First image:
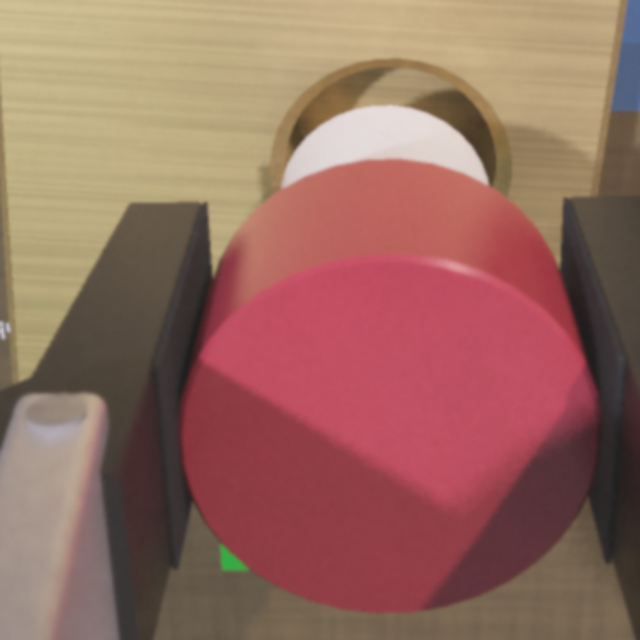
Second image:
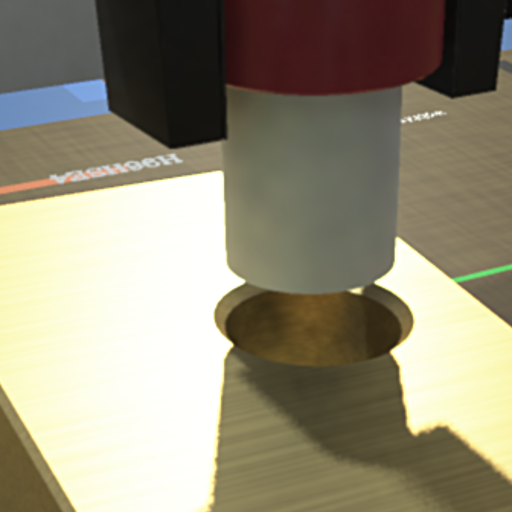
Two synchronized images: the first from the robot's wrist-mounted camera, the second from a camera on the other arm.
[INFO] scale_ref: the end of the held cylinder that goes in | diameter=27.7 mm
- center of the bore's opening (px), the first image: [390, 172]
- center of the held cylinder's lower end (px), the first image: [384, 205]
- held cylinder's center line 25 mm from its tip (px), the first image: [386, 293]
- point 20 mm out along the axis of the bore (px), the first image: [393, 240]
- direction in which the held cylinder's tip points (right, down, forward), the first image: [-0.01, -0.38, 0.92]
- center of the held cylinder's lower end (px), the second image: [310, 258]
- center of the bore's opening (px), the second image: [313, 315]
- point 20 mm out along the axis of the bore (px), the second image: [317, 203]
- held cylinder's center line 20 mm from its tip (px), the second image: [310, 138]
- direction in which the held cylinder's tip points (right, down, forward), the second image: [0.00, 0.86, 0.51]
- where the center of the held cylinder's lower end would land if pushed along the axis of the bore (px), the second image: [308, 316]
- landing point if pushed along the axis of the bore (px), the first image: [384, 171]
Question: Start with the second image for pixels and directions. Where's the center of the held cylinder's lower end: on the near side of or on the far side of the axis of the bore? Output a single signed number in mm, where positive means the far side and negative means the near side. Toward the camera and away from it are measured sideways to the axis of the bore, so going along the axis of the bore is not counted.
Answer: -0.4
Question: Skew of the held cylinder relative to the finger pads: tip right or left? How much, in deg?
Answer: 0°
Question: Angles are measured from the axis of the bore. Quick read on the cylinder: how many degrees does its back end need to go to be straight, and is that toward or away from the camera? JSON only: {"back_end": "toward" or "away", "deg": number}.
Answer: {"back_end": "toward", "deg": 2}
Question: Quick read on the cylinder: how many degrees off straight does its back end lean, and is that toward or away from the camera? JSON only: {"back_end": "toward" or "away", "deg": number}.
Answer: {"back_end": "away", "deg": 2}
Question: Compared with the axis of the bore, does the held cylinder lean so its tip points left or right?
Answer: right
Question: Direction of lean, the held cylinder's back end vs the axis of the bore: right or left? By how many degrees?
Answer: 2° left
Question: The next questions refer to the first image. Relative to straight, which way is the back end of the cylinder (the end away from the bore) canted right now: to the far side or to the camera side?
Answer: Camera side
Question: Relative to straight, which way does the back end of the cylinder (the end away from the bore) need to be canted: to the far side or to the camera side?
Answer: Far side
